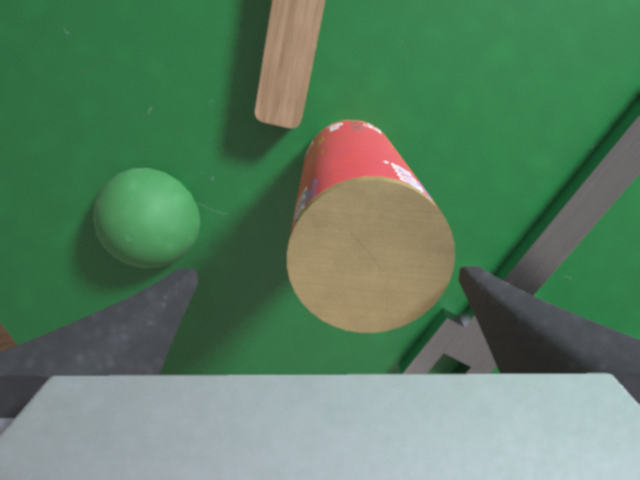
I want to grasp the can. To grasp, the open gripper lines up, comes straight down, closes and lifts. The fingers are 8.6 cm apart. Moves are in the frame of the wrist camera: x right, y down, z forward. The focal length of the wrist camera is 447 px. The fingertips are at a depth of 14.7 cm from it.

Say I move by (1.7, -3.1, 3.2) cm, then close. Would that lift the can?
Yes.

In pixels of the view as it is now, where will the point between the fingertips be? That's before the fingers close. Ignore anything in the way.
(367, 190)
